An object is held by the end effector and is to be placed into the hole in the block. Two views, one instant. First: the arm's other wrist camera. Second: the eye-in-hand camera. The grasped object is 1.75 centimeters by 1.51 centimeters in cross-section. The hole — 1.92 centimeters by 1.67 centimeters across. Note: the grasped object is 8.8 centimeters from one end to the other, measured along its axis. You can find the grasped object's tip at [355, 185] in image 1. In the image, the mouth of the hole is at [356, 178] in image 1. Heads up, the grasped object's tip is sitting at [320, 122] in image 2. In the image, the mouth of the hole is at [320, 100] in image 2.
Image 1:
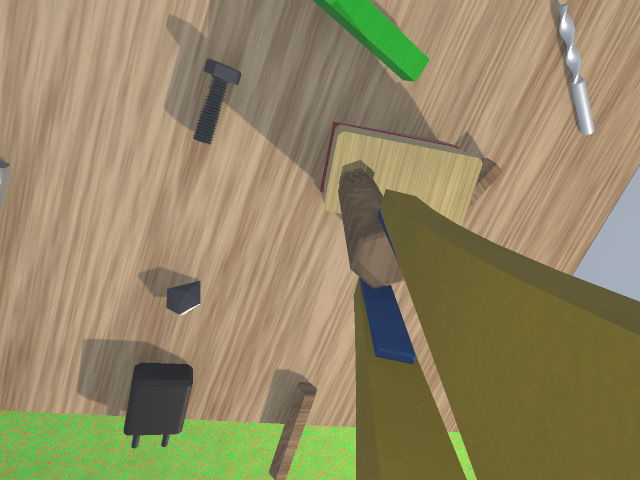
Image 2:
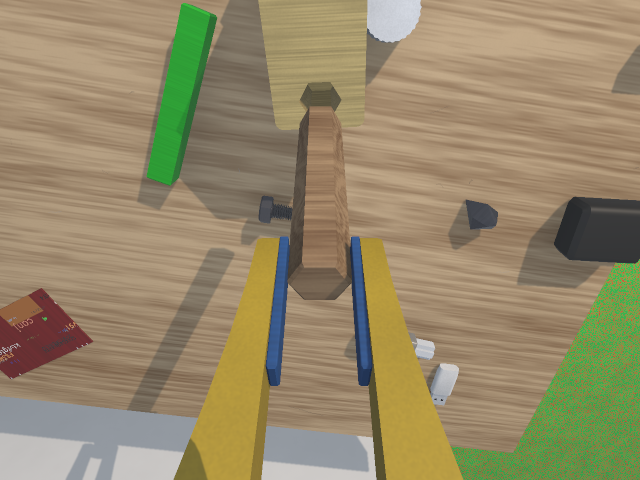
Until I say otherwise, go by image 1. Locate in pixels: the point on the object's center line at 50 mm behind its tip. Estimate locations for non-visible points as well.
[367, 217]

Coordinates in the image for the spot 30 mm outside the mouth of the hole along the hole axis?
[362, 192]

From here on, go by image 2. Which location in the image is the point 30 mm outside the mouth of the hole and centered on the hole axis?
[320, 134]

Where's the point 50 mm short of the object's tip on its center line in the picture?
[320, 195]

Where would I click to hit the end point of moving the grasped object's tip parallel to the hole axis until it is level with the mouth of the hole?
[320, 104]

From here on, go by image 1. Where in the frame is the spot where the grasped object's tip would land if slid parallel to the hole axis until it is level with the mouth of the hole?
[353, 177]

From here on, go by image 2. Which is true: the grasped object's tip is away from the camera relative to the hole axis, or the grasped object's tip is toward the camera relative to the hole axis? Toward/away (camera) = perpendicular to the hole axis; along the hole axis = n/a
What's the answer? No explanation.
Away

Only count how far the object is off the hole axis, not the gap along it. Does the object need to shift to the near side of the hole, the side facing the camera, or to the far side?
near

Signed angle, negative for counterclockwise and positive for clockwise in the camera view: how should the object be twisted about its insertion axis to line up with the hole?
-3°

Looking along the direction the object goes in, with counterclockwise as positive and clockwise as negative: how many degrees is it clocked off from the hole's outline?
-3°
